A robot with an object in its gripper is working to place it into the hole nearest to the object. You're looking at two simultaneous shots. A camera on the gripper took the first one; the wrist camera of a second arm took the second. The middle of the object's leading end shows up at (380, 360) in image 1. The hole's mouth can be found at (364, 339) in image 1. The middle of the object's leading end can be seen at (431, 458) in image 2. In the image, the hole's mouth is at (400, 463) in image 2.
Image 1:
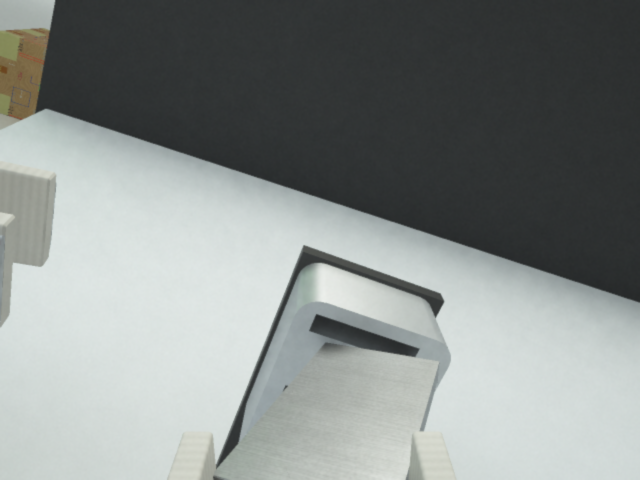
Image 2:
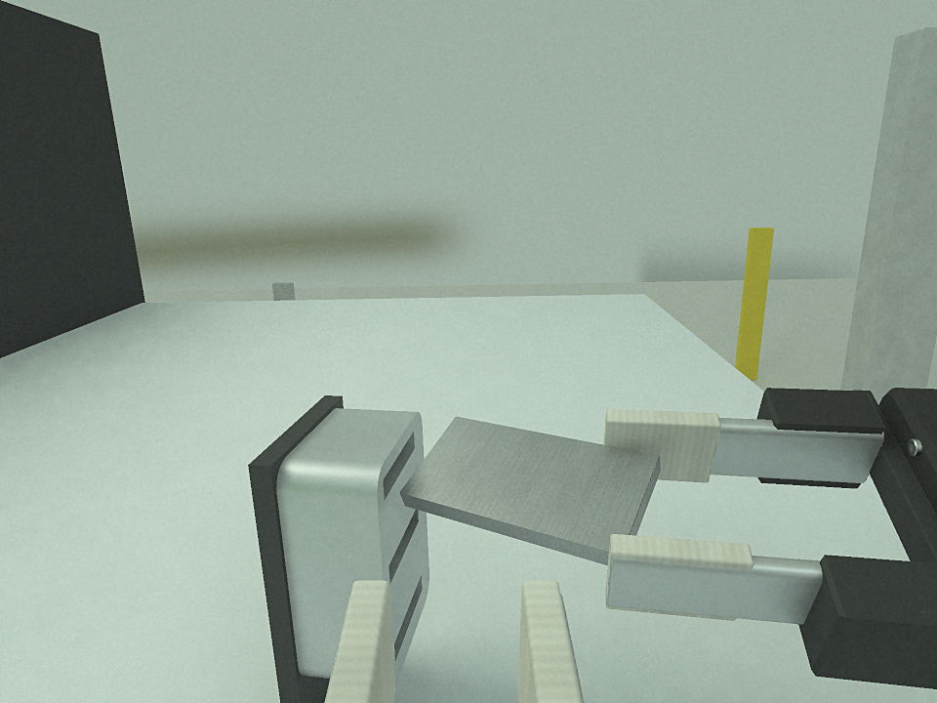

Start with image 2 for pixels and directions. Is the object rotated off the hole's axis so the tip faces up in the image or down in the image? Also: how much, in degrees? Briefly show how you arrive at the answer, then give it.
Tip at (431, 458)
50 mm back along its center line: (565, 491)
If it were straight, that would be at (577, 467)
The difference has a component of 23.8 px down in the image
At about 3.18 px/mm, that's 23.8 / 3.18 = 7.5 mm
Its rear end leans asin(7.5 / 50) = 9° that way, so its tip points up in the image
Final answer: up, 9 deg
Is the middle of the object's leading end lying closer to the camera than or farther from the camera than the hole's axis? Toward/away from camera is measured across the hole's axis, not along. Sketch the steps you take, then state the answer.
Image 2: tip at (431, 458), hole at (400, 463)
Image 1: tip at (380, 360), hole at (364, 339)
Let g be the gap along the axis, d the offset away from image 2's camera, and s the offset downward in image 2
s ≈ -2.0 mm
In image 2 it looks 10.6 mm out along the axis: 0.96 g + 0.27 d = 10.6
In image 1 it looks 7.3 mm out along the axis: 0.53 g + 0.71 d + 0.46 s = 7.3
Solving: g = 9.9 mm, d = 4.2 mm
Final answer: farther
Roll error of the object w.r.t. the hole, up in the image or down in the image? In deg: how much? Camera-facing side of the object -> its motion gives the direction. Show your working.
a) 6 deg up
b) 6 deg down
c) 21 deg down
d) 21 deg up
Across its tip, its midline runs from (401, 499) to (457, 422)
Matched to the hole, that would run from (398, 482) to (460, 438)
So it's rolled about 21° down in the image
Final answer: c
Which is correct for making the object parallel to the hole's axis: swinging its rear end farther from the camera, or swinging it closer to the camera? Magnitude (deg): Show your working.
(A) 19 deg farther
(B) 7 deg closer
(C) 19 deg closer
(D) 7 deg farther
If it were straight, the object would be seen about 77° from end-on
It's seen about 58° from end-on
Its rear end leans 77 - 58 = 19° closer to the camera, so its tip points farther from the camera
Final answer: A
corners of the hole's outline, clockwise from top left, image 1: (316, 313), (419, 348), (411, 364), (308, 330)
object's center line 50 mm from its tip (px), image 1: (333, 445)
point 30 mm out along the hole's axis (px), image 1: (373, 394)
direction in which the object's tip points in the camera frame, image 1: [0.33, -0.20, 0.92]
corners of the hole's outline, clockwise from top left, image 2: (413, 430), (414, 448), (384, 500), (382, 480)
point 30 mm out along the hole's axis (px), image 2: (486, 468)
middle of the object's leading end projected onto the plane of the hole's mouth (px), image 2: (403, 457)
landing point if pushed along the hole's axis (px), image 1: (376, 344)
